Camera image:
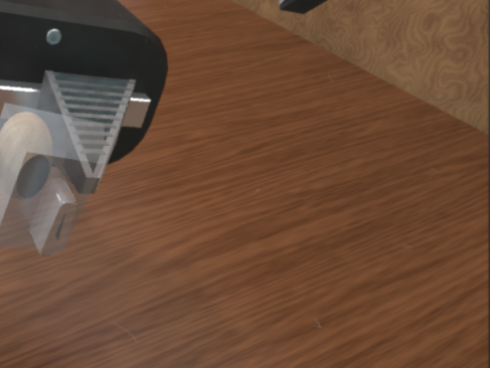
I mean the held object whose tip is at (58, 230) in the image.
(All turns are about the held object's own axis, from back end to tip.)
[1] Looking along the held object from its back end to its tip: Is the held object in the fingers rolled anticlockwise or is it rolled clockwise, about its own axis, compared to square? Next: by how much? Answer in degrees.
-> Anticlockwise, 8°
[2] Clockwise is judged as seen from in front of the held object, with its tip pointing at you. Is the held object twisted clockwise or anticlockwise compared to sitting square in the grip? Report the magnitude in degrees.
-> Clockwise, 8°
